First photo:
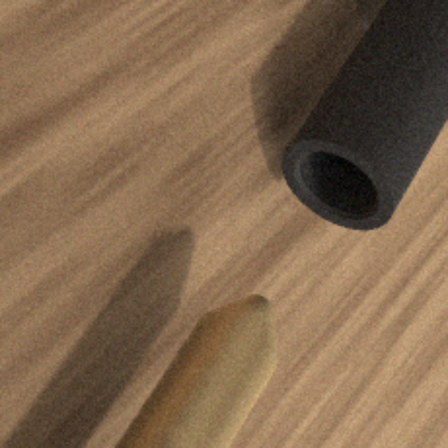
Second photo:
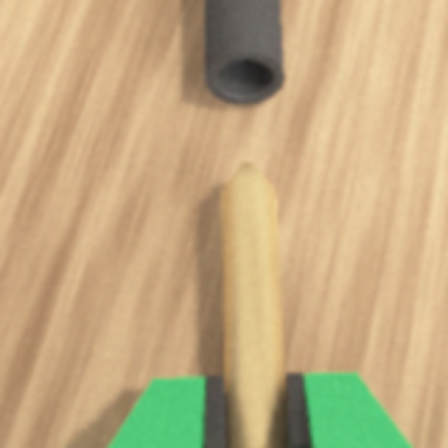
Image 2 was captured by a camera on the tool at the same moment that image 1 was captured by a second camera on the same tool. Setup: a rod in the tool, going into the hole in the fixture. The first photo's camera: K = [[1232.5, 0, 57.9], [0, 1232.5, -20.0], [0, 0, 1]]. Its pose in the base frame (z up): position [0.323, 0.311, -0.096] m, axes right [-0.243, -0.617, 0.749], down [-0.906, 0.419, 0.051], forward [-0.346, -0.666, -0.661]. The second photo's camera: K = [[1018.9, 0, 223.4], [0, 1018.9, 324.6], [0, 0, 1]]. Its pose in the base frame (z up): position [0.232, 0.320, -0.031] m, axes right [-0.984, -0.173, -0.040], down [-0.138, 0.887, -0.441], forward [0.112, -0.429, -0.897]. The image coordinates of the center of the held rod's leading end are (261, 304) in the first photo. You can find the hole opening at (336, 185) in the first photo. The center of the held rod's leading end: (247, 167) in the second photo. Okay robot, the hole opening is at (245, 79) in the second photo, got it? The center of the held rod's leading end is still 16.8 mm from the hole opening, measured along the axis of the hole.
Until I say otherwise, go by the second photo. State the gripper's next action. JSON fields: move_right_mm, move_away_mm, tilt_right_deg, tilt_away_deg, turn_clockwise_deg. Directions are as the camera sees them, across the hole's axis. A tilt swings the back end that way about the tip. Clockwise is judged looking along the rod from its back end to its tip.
{"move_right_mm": 0.0, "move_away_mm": 0.0, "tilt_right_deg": 0, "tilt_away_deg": 0, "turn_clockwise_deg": 0}
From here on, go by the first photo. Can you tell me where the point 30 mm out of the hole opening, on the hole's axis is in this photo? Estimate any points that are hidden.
(194, 412)
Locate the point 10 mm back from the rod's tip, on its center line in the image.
(211, 384)
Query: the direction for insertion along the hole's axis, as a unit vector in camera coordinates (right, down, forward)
[0.56, -0.58, 0.59]
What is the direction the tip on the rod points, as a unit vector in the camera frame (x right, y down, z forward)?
[0.56, -0.58, 0.59]
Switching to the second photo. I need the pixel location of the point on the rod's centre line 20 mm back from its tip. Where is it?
(251, 284)
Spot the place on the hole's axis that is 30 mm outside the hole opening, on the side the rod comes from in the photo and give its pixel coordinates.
(250, 243)
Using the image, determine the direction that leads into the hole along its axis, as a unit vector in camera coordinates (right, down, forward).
[-0.02, -0.90, 0.44]
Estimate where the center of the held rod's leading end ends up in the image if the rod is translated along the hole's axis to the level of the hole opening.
(244, 79)
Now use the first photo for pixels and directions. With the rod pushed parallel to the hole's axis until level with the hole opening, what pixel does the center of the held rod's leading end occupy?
(336, 185)
